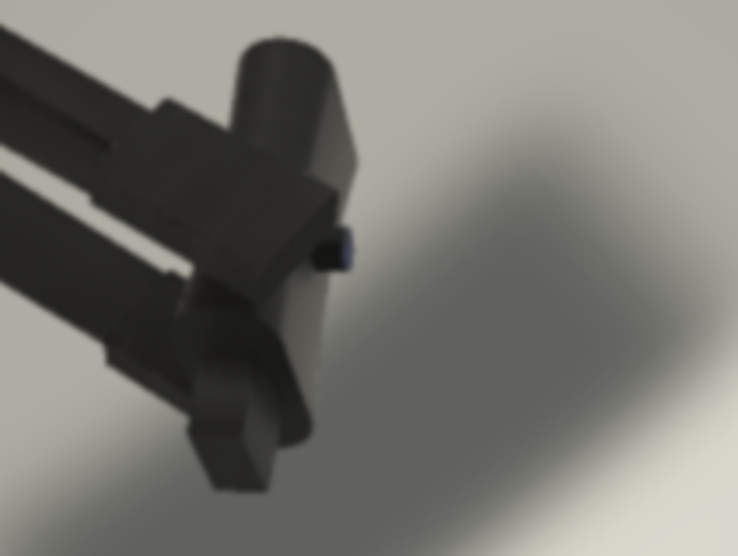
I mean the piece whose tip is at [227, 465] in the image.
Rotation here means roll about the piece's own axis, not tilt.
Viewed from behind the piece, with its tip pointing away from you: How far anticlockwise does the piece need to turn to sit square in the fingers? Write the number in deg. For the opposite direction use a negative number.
15

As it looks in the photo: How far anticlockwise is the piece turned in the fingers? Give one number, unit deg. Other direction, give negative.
15

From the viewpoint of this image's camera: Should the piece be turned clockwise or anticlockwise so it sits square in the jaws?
Clockwise
